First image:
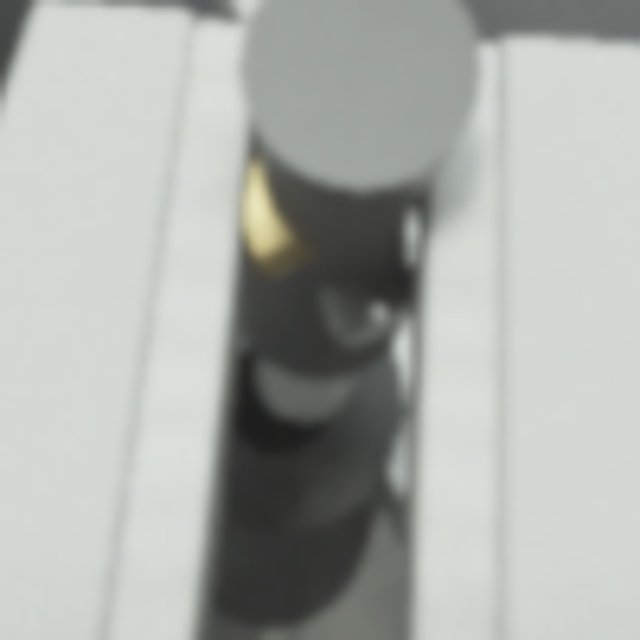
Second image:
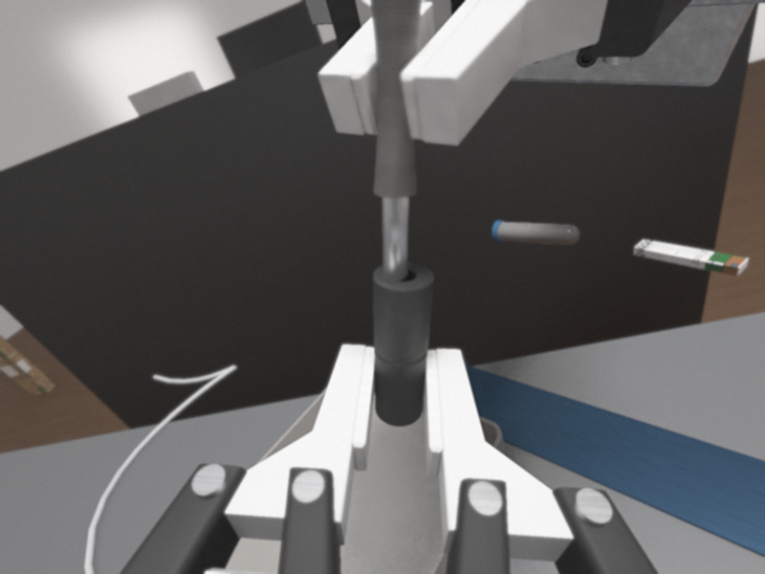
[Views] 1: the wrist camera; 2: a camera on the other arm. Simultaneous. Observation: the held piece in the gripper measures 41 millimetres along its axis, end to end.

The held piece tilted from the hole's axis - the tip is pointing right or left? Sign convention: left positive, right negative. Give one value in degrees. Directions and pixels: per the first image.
0.9
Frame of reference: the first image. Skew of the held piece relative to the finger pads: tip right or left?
Left
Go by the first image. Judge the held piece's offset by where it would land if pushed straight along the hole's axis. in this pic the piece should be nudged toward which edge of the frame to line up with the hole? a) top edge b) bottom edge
b
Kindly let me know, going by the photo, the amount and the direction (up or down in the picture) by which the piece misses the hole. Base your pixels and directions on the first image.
Up, 1.0 mm
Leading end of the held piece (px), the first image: (305, 371)
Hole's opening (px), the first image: (277, 396)
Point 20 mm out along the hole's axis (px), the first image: (283, 285)
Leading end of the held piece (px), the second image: (394, 275)
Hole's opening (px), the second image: (403, 275)
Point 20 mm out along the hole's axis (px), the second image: (407, 162)
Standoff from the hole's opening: 0.2 mm
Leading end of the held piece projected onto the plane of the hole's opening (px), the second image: (394, 276)
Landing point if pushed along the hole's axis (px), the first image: (305, 371)
